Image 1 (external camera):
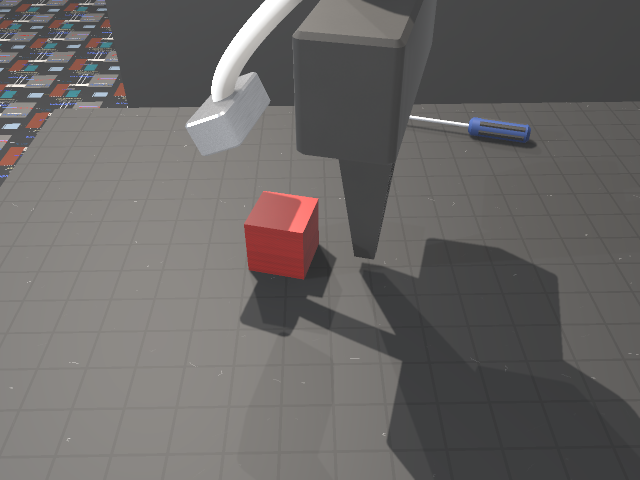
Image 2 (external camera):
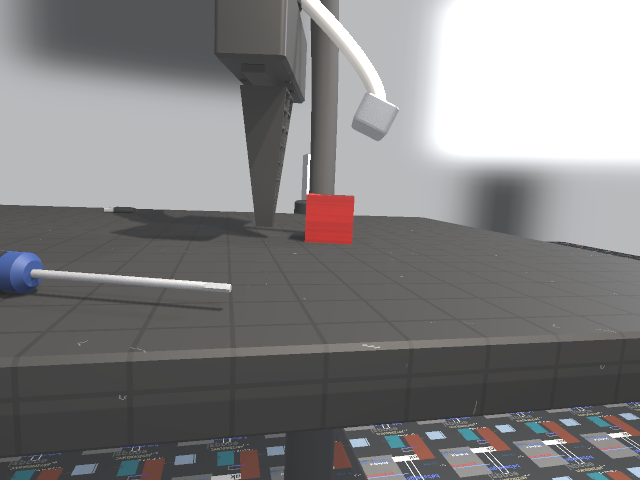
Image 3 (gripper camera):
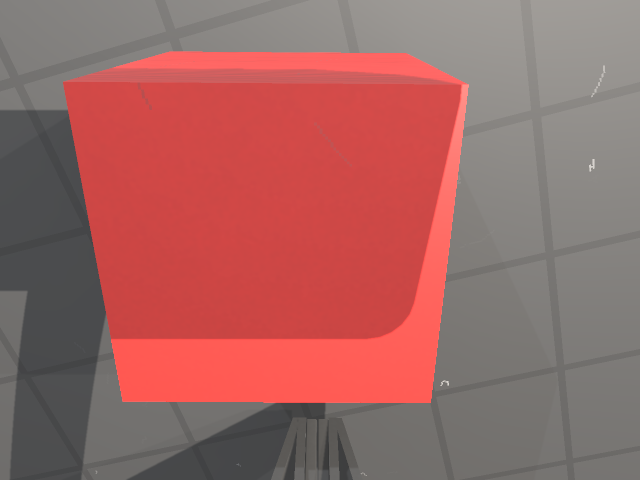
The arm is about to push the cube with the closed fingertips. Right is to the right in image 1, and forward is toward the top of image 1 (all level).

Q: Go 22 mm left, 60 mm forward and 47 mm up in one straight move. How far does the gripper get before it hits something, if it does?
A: All the way
